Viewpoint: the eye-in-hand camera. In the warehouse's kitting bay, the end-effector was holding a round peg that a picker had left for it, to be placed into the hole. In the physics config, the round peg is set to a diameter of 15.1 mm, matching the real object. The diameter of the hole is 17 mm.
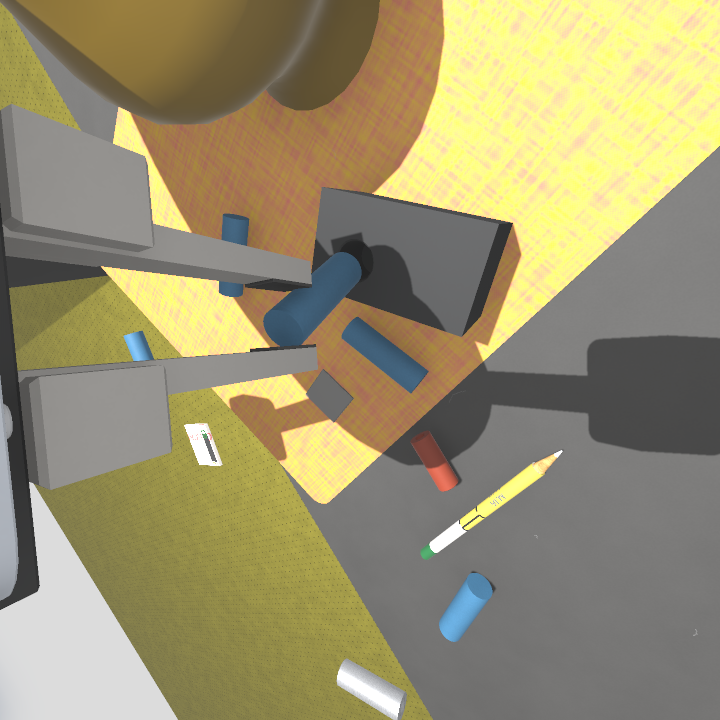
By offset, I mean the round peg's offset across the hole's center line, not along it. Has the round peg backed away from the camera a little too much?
Yes
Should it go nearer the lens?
Yes
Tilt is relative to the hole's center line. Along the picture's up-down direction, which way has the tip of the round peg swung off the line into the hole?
Upward
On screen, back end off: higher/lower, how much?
Lower, 17°
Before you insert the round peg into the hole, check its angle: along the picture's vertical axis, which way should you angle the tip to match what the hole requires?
Down
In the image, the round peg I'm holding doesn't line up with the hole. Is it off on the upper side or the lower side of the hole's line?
lower
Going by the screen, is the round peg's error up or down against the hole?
The error is down on the screen.
